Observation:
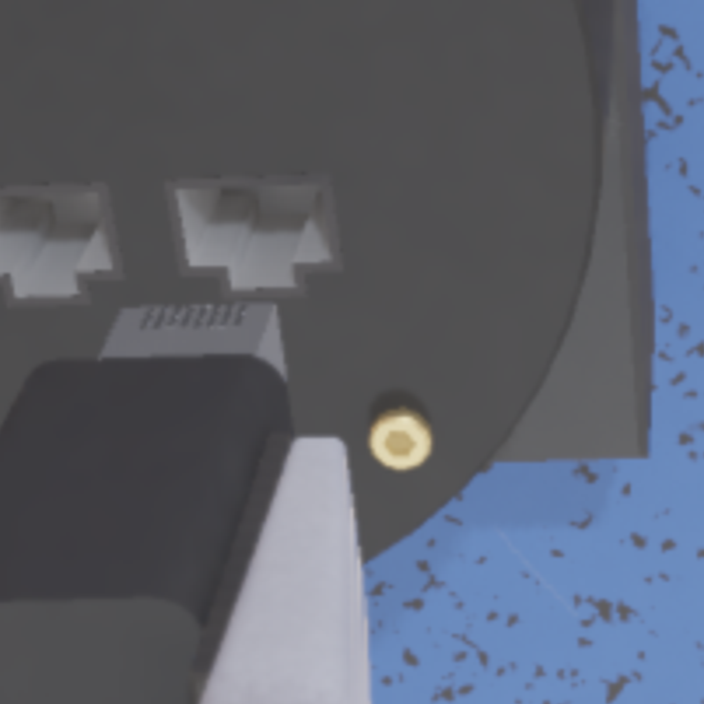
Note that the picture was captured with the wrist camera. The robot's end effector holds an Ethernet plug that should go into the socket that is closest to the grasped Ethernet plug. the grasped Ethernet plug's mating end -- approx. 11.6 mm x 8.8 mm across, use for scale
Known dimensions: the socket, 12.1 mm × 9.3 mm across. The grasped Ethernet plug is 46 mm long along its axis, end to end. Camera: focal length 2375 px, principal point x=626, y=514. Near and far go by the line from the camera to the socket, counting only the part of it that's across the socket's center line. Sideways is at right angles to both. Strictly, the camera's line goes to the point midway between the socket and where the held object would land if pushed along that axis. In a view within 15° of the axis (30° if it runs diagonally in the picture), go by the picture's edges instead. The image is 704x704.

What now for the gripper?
It's lined up and straight, so slide it straight in.
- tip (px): x=205, y=342
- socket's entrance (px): x=254, y=225
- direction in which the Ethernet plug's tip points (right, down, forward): [0.03, -0.52, 0.85]
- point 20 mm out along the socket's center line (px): x=211, y=335
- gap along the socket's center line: 21 mm
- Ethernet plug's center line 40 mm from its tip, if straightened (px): x=87, y=642
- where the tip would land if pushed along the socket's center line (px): x=252, y=225
